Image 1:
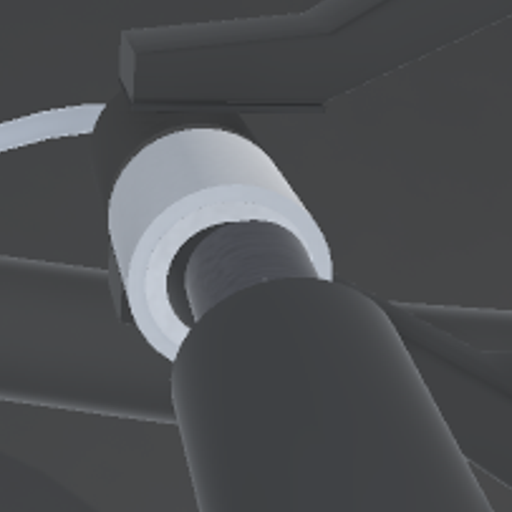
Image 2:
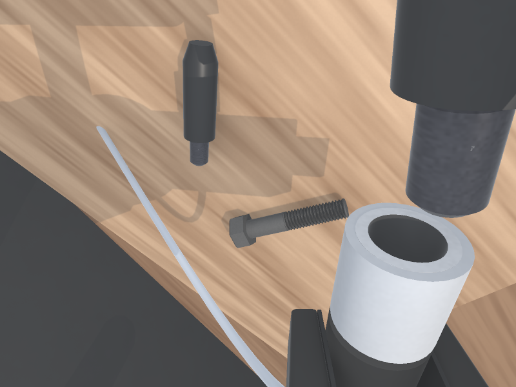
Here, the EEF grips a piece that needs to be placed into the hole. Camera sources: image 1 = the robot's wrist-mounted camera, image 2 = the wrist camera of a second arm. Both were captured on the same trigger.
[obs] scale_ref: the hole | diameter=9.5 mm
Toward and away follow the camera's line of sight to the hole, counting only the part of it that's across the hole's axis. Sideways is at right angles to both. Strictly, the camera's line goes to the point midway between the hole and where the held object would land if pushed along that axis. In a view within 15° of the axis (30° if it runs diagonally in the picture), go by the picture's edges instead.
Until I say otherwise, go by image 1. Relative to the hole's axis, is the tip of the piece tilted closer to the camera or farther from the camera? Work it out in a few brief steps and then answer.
If it were straight, the piece would be seen about 24° from end-on
It's seen about 31° from end-on
Its rear end leans 31 - 24 = 7° farther from the camera, so its tip points closer to the camera
=> closer
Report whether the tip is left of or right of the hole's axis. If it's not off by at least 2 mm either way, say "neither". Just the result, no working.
neither
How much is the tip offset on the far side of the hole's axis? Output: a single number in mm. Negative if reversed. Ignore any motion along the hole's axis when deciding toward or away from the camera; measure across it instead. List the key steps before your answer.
Image 1: tip at (244, 266), hole at (229, 281)
Image 2: tip at (443, 202), hole at (406, 236)
Let g be the gap along the axis, d the offset away from image 1's camera, and s the offset to the right in image 1
s ≈ 1.4 mm
In image 1 it looks -0.6 mm out along the axis: 0.41 g + 0.91 d - 0.01 s = -0.6
In image 2 it looks 5.2 mm out along the axis: 0.82 g - 0.49 d - 0.3 s = 5.2
Solving: g = 5.1 mm, d = -2.9 mm
=> -2.9
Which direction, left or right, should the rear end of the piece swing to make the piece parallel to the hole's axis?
right
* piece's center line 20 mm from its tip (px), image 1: (308, 436)
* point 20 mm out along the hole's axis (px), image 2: (457, 73)
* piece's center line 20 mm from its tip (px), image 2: (481, 16)
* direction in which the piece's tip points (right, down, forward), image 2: [0.12, 0.83, 0.54]
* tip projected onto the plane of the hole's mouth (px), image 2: (431, 235)
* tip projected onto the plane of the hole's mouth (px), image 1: (231, 240)
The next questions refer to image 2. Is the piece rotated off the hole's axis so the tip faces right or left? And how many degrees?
right, 6°
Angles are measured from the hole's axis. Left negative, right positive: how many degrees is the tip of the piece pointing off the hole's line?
6°
